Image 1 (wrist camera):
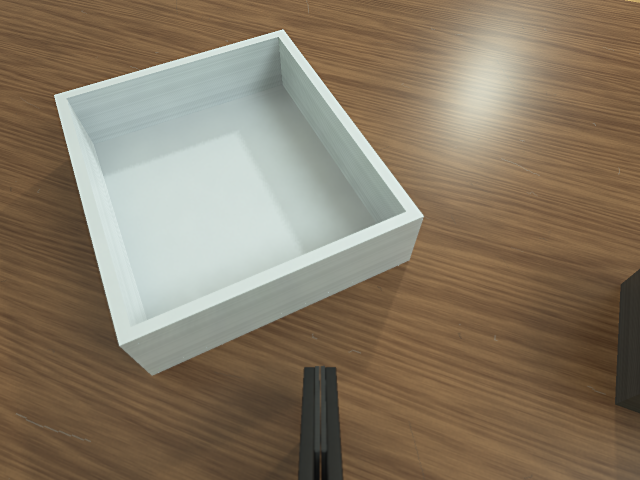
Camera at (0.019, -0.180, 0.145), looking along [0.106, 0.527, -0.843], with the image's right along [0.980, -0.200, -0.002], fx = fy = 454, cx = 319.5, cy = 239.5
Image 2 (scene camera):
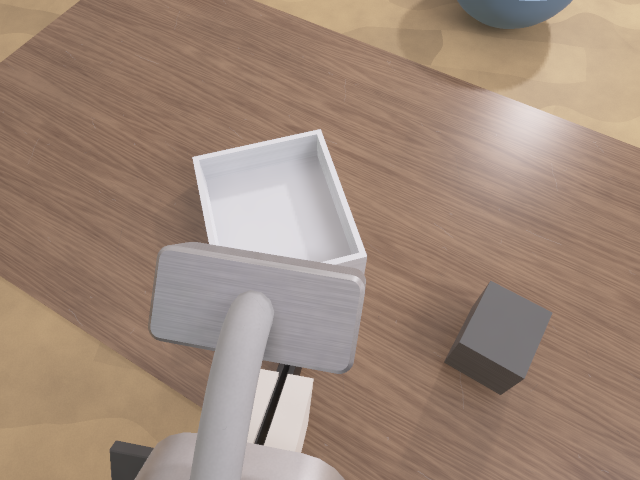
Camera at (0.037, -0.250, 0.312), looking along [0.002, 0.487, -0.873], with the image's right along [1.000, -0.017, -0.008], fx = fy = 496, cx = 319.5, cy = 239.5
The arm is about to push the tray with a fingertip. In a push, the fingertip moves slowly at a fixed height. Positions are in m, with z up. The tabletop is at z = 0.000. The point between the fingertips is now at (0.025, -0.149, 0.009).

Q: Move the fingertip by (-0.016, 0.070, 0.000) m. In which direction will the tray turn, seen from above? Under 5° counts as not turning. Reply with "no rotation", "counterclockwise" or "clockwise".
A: no rotation

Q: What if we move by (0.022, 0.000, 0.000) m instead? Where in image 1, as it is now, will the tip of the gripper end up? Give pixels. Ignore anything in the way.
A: (391, 385)

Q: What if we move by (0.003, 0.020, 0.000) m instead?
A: (316, 335)

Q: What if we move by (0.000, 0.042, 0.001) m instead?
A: (295, 272)
